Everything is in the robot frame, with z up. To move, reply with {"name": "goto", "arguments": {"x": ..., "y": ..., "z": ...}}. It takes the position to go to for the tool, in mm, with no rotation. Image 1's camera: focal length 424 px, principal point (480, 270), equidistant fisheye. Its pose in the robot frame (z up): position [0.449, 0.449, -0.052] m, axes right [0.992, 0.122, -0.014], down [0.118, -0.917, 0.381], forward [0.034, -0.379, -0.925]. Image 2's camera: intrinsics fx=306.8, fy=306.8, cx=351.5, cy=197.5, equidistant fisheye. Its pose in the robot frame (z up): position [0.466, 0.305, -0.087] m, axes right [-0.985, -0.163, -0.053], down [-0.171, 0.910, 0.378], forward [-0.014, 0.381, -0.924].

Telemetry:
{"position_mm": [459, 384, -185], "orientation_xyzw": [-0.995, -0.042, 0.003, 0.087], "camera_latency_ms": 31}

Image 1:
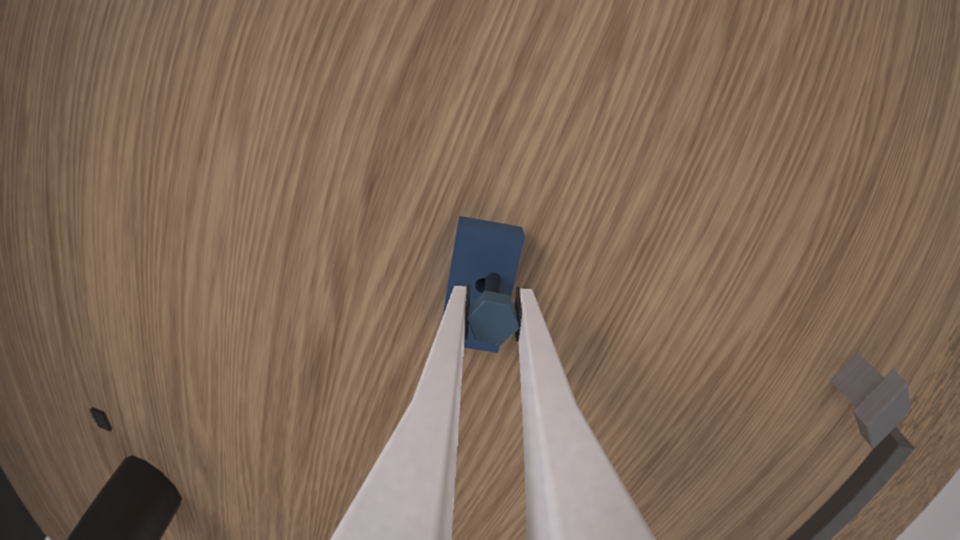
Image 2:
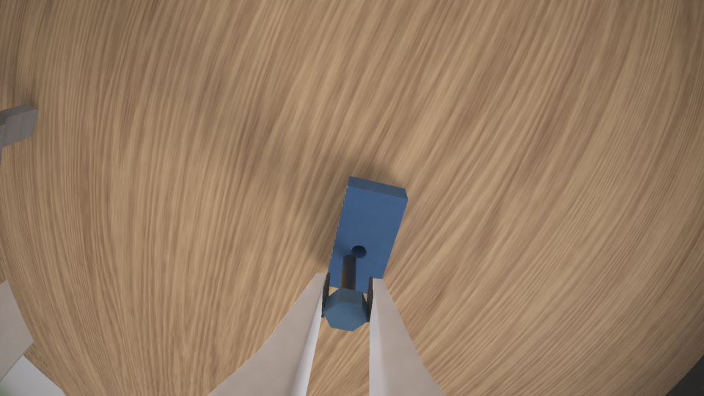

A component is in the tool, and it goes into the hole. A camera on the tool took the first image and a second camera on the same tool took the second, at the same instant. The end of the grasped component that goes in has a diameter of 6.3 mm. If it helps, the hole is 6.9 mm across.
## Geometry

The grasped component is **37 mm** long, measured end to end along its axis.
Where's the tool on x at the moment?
459
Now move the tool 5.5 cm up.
{"name": "goto", "arguments": {"x": 459, "y": 384, "z": -130}}
